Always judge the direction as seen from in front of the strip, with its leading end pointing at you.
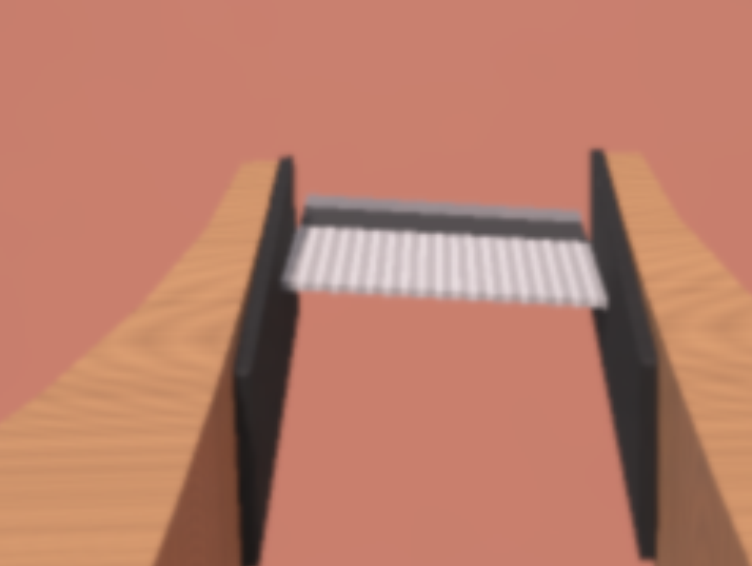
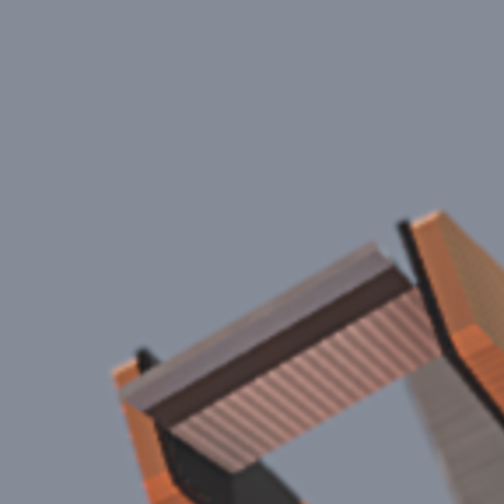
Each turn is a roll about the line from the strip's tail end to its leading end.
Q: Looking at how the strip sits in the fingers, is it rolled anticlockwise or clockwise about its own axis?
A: Anticlockwise

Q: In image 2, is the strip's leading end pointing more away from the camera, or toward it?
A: Toward

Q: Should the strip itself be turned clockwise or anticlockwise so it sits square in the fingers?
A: Clockwise
